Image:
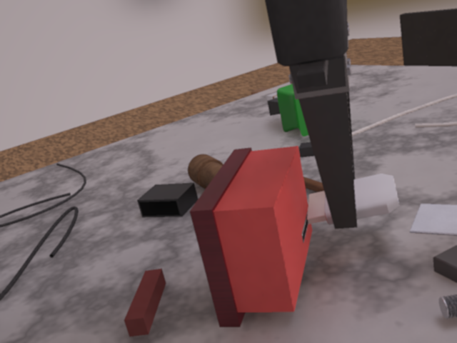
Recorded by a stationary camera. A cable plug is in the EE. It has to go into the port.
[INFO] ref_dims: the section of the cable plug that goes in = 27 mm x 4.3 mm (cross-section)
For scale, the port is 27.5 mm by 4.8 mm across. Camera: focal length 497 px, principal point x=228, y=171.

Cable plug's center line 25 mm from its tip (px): x=350, y=199
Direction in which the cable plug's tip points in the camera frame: [-0.92, 0.23, 0.33]
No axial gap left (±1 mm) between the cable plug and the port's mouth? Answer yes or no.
Yes
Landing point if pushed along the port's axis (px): x=307, y=208
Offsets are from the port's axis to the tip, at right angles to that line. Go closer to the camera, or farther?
Closer.
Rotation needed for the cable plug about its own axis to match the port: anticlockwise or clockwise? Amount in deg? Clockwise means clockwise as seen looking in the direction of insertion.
7.8° clockwise
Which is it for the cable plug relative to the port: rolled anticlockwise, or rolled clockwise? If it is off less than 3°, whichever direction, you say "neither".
Anticlockwise
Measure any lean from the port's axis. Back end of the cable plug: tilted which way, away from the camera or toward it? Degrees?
Toward the camera, 2.0°
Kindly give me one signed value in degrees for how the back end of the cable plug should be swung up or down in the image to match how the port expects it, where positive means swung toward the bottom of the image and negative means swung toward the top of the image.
+7.8°
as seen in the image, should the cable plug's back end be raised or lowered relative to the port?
it should be lowered.
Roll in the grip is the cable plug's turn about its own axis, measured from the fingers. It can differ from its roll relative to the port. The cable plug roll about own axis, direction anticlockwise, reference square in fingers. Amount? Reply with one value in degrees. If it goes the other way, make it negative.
-2.0
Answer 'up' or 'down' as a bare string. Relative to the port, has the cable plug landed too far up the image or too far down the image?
up
